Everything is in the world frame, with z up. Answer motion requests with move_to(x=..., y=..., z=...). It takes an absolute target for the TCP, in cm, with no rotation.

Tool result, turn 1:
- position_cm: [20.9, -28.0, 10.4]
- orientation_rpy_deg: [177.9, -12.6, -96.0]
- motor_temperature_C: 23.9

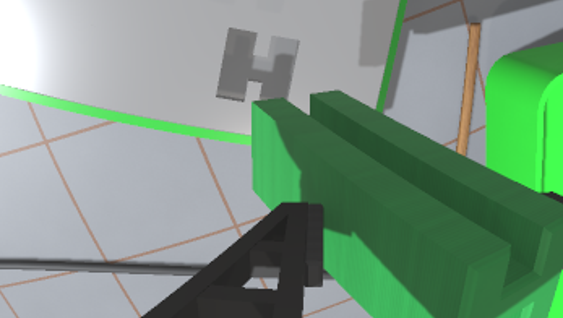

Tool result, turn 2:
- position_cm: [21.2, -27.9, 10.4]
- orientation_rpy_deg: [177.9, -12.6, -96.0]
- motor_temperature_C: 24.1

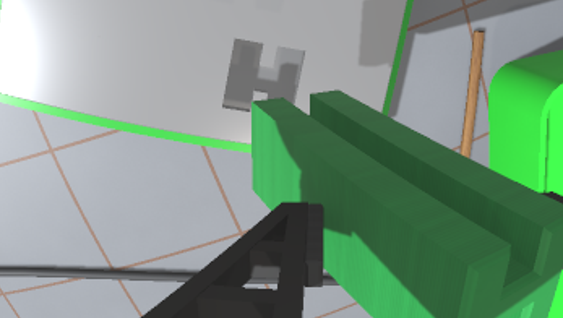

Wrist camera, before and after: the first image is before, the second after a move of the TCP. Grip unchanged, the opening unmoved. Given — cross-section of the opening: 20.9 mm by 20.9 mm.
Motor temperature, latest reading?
24.1 C
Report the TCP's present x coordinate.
21.2 cm
